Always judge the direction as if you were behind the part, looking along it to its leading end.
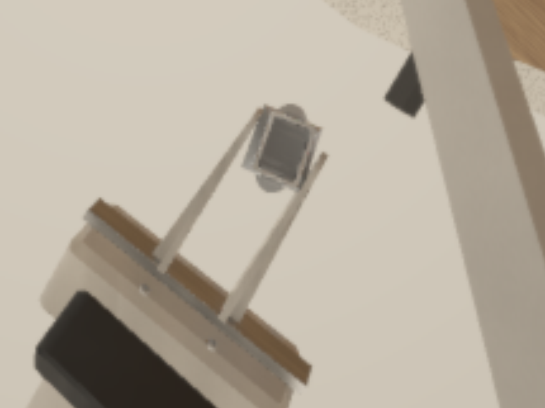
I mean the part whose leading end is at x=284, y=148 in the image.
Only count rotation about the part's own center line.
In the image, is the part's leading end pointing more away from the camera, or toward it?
toward
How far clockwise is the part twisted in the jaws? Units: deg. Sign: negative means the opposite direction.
+12
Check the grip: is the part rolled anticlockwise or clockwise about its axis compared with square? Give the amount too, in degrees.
clockwise, 12°
